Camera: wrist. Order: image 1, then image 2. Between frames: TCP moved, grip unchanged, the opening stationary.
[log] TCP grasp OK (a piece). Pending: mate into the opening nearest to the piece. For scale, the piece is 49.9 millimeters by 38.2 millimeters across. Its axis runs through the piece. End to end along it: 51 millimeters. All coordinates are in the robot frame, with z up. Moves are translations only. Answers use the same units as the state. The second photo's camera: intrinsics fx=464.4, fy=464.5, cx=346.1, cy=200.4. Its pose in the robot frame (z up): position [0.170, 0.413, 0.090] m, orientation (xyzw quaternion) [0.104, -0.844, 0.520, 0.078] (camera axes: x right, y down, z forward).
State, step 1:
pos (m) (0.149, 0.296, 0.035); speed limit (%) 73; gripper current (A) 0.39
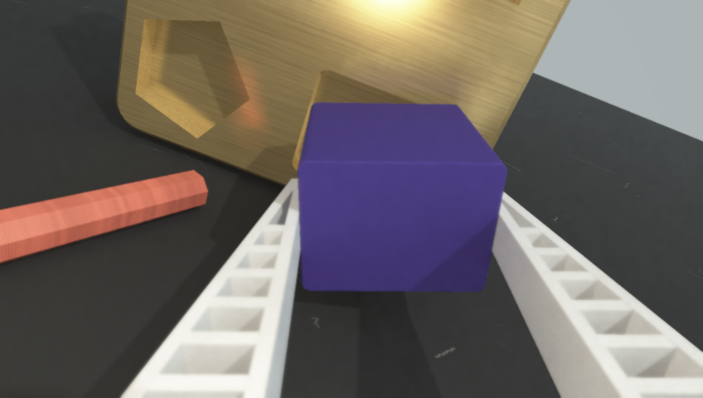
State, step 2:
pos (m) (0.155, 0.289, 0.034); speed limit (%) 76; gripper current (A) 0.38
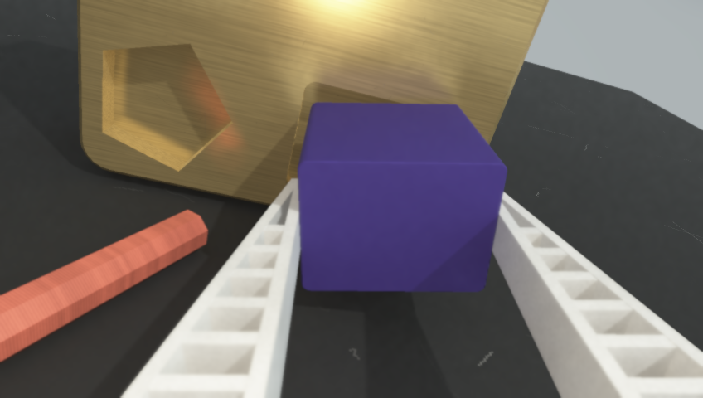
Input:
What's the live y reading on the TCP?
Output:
0.289 m

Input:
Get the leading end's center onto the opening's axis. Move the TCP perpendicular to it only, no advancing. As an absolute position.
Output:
(0.160, 0.290, 0.033)

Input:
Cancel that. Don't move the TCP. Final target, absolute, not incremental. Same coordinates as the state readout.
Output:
(0.155, 0.289, 0.034)
